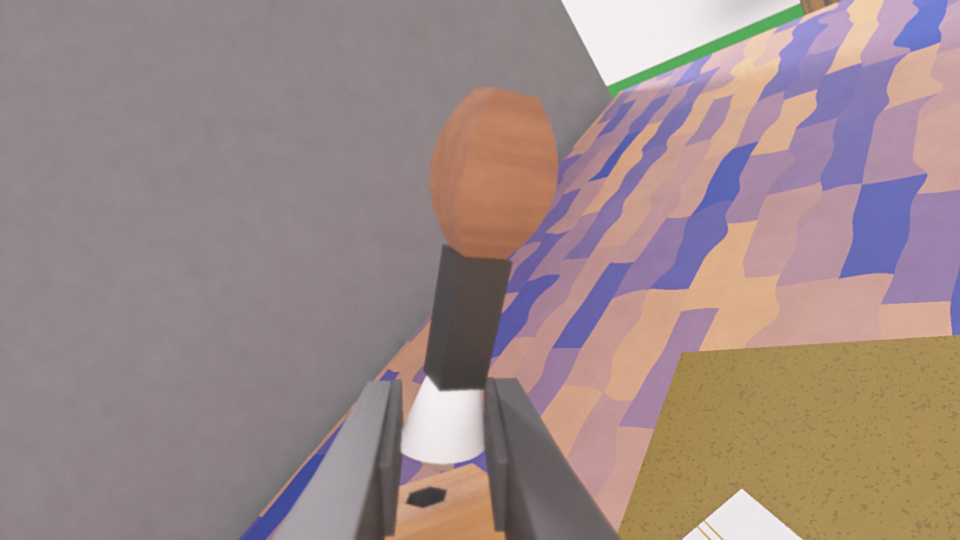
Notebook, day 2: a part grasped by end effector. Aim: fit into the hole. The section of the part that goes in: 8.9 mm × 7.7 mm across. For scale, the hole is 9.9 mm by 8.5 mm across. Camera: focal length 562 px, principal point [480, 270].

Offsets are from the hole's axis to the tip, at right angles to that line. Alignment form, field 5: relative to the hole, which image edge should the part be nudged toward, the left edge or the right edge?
Left edge
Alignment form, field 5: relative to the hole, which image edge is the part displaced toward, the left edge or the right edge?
Right edge
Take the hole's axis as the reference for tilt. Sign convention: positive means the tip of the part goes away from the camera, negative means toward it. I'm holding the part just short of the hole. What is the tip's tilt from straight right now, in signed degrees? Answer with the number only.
13
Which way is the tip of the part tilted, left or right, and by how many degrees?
Left, 15 degrees
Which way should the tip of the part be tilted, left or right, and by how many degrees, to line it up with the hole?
Right, 15 degrees
